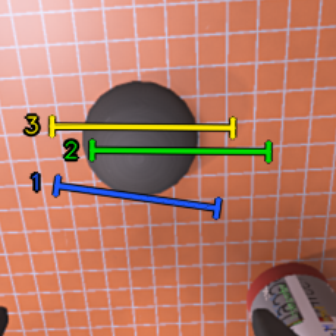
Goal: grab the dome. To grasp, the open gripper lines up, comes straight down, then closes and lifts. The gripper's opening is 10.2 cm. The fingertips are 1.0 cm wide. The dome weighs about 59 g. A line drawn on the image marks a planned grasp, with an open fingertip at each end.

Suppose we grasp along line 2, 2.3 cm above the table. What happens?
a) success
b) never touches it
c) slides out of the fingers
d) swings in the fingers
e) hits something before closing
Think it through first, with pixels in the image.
Open fingertips: (92, 150) and (268, 151)
Way in: a finger hits the dome at (91, 154).
Answer: e
